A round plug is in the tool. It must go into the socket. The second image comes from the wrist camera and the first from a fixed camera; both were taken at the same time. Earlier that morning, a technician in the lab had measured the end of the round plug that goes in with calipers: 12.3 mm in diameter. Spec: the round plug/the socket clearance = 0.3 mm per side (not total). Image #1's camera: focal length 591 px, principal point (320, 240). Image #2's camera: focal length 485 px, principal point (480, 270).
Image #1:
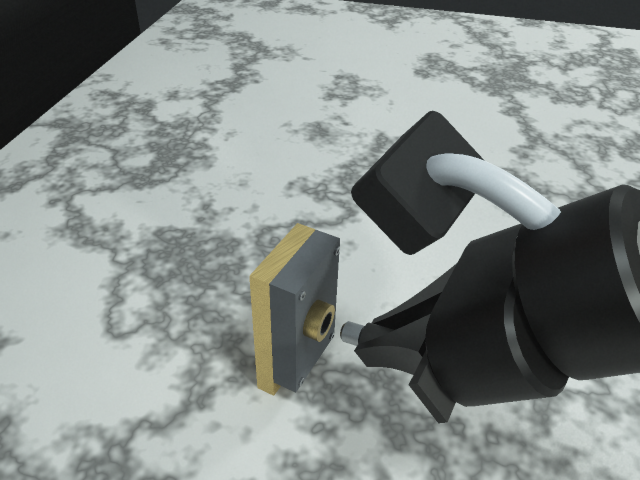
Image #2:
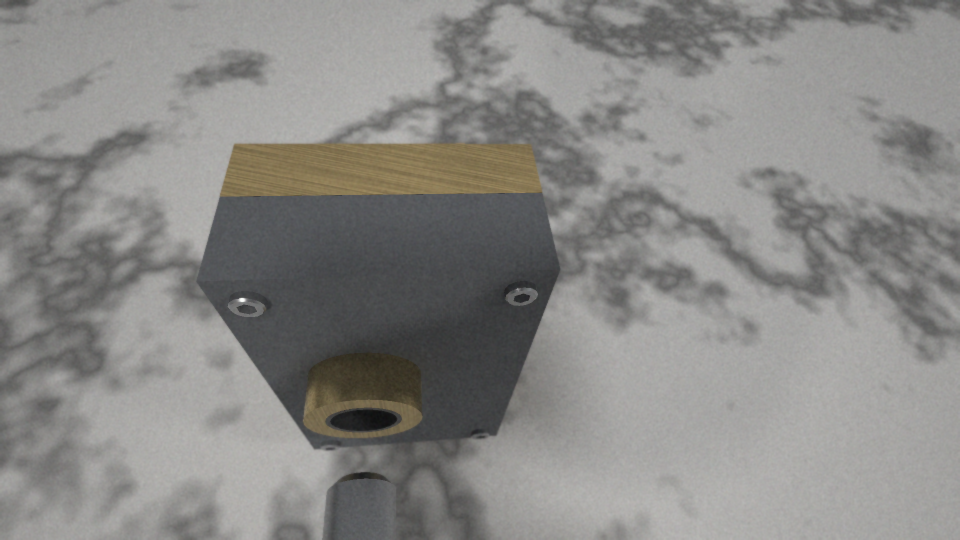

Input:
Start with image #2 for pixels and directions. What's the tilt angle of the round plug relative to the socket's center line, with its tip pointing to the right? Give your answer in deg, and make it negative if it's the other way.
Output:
1
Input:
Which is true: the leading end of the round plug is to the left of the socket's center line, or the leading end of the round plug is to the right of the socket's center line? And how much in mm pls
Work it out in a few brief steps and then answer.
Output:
Tip at (362, 481), socket at (364, 420)
Gap along the axis ≈ 11.2 mm
Pushed straight in, it lands at (364, 420)
Its miss has a component of 0.2 px to the right
Scale that way ≈ 5.2 px/mm
Offset = 0.2 / 5.2 = 0.0 mm
Answer: 0.0 mm
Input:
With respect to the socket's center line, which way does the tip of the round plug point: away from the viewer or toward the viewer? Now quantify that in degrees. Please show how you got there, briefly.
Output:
If it were straight, the round plug would be seen about 78° from end-on
It's seen about 70° from end-on
Its back end leans 78 - 70 = 8° toward the viewer, so its tip points away from the viewer
Answer: 8 degrees away
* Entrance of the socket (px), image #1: (326, 323)
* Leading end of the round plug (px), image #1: (343, 330)
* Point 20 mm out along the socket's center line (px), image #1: (356, 336)
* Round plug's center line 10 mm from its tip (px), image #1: (358, 335)
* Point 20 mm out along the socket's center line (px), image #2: (360, 534)
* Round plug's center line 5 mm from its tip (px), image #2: (360, 509)
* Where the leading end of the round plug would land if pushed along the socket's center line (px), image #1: (326, 323)
